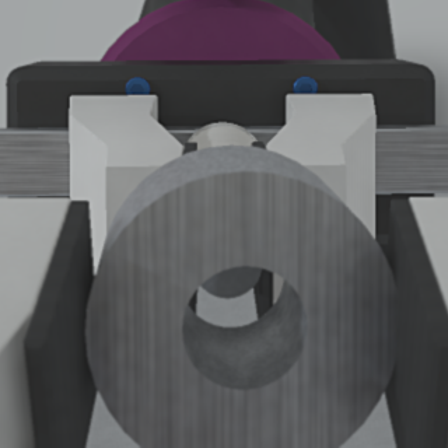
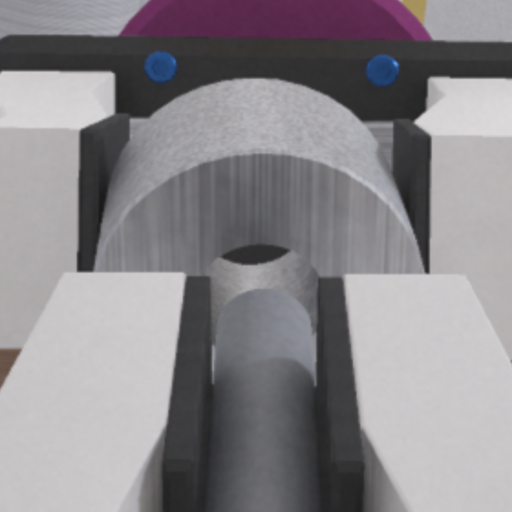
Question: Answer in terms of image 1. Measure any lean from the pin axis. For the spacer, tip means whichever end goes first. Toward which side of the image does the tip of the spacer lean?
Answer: Left
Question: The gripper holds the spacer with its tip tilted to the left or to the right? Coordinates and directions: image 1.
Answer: The tip is tilted to the left.
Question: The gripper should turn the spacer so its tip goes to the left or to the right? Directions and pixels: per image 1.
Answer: So the tip goes to the right.
